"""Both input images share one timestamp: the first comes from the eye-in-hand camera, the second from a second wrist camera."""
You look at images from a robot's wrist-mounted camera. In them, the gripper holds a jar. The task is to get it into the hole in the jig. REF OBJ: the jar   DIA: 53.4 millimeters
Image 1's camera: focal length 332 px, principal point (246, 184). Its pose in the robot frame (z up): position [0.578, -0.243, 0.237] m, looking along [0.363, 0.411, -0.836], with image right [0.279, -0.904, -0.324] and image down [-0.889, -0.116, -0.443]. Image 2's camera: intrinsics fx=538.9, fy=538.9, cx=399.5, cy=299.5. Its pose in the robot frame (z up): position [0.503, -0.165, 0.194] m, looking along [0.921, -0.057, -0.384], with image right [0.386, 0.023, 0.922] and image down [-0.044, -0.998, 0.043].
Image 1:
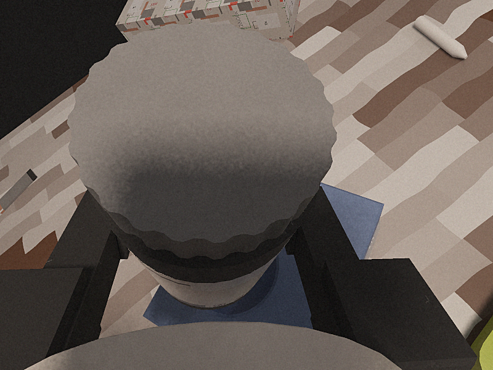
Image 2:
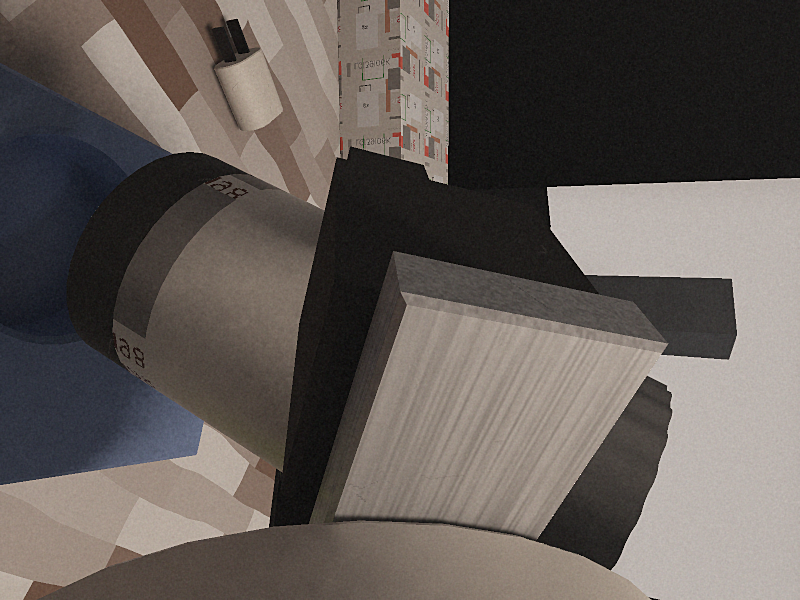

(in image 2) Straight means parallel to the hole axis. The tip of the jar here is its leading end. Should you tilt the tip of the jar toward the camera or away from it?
away
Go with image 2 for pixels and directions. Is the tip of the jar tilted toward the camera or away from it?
toward
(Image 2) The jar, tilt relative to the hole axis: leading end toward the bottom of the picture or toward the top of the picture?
Up
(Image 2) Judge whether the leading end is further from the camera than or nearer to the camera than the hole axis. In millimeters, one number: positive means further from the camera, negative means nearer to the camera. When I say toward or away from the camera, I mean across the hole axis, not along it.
-1.2
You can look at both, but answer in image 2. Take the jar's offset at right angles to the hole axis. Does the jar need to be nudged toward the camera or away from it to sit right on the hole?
Away from it
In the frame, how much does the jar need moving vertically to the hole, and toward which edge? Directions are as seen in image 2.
1.0 mm, toward the top edge
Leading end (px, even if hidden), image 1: (209, 252)
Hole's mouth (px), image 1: (230, 265)
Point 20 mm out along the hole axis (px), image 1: (219, 257)
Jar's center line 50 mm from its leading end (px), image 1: (209, 219)
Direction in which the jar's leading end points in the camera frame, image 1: [-0.10, 0.42, 0.90]
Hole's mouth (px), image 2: (69, 238)
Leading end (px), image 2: (163, 254)
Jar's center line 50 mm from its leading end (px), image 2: (333, 350)
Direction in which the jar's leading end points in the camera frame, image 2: [-0.86, -0.44, 0.26]
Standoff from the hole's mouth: 36.5 mm
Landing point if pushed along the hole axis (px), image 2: (64, 241)
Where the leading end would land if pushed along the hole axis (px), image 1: (231, 267)
